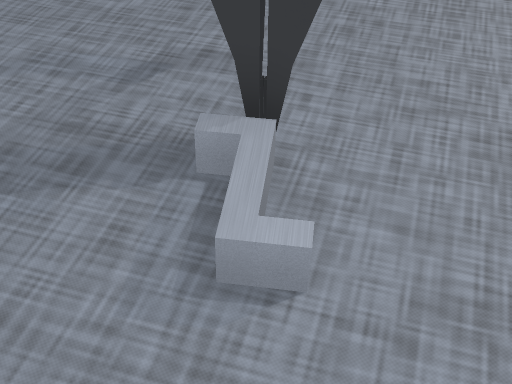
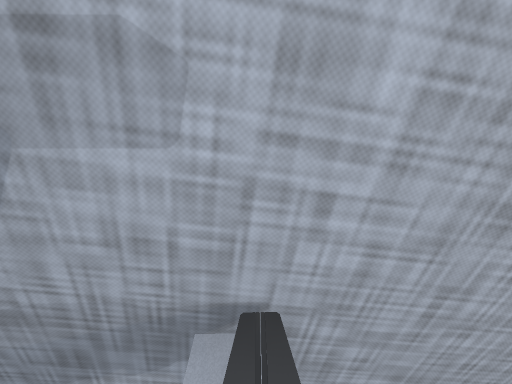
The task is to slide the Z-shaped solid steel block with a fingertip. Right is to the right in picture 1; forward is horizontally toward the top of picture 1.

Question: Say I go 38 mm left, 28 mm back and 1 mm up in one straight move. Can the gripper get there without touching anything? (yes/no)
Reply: no
